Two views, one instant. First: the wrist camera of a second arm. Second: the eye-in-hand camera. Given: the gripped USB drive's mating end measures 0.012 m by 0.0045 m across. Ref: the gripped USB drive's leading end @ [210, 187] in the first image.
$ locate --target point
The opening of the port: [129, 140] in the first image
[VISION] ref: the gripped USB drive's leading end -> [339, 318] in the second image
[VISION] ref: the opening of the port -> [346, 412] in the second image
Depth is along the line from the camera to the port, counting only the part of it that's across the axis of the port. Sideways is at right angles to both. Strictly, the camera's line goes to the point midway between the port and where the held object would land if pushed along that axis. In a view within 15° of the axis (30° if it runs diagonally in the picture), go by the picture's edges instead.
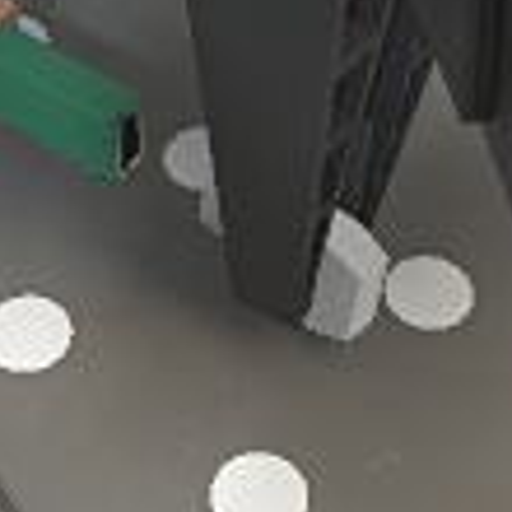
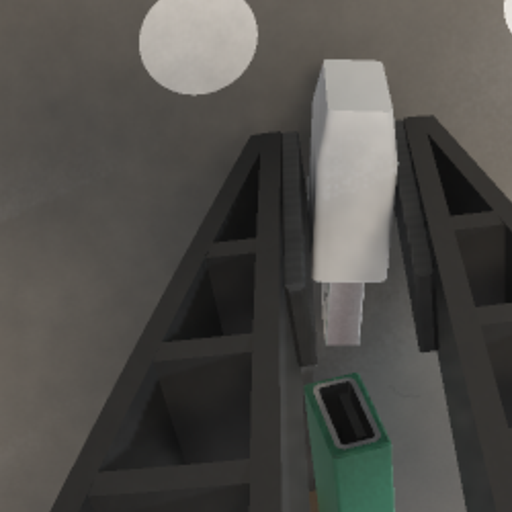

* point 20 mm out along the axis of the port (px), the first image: [222, 193]
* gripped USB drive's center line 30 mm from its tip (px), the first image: [346, 285]
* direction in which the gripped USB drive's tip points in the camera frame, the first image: [-0.73, -0.44, 0.53]
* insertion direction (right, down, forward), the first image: [-0.80, -0.38, 0.46]
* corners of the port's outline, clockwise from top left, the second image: [317, 388], [350, 380], [376, 437], [341, 446]
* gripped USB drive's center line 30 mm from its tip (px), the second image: [354, 116]
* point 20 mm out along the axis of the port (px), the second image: [337, 305]
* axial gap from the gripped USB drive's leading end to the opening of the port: 17.6 mm
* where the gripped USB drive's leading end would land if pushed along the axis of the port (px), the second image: [347, 411]
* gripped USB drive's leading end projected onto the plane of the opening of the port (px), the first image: [129, 141]

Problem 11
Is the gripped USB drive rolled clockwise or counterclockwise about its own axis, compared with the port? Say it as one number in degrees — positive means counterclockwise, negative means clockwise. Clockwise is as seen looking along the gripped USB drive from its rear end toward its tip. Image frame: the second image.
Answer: -13

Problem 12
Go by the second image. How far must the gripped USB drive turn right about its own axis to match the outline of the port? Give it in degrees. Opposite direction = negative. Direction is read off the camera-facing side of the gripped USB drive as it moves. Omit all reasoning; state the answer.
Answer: 13

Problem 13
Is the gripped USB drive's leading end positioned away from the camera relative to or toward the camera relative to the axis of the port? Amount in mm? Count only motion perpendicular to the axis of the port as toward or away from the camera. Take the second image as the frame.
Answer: away, 0.1 mm

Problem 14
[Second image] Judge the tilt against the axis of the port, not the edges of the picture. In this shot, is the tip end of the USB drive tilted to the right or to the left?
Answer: It's tilted to the left.

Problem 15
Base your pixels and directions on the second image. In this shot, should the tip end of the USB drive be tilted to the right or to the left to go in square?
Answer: It should be tilted to the right.

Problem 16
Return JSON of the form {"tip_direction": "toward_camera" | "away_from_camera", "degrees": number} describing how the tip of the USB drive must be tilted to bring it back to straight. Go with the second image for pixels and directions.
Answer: {"tip_direction": "away_from_camera", "degrees": 2}
